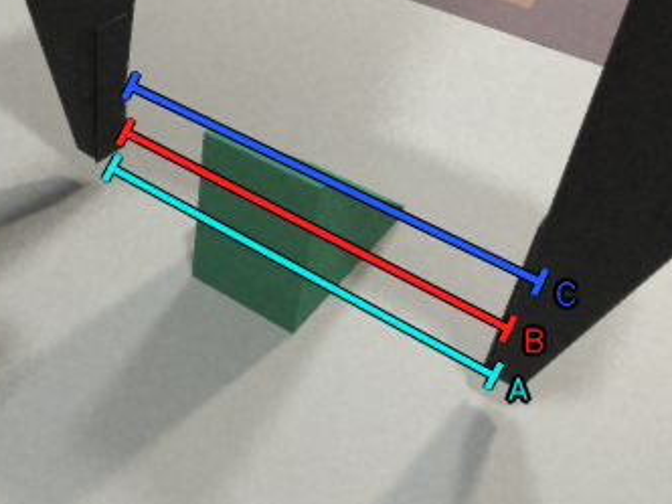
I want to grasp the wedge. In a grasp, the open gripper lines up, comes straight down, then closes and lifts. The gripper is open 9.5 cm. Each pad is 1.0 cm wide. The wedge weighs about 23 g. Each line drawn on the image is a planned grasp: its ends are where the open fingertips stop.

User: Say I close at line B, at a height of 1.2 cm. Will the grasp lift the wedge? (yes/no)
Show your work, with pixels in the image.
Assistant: Open fingertips: (125, 132) and (508, 328)
Way in: clear.
The fingers overlap it by 1.7 cm from their tips.
Width at the pads: 2.5 cm
Once gripped, the pads press on it head-on.
Weight: about 23 g
Center of mass: (293, 215), 0.0 cm horizontally from the middle of where it's gripped
The pads can hold that.
Answer: yes
